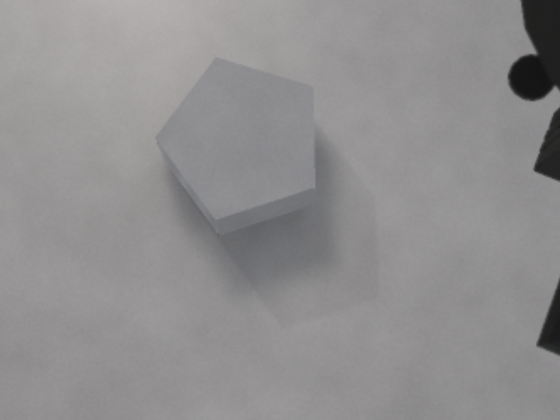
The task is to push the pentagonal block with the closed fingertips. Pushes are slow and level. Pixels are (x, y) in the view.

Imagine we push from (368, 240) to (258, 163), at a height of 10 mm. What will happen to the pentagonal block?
It slides along with almost no turn.
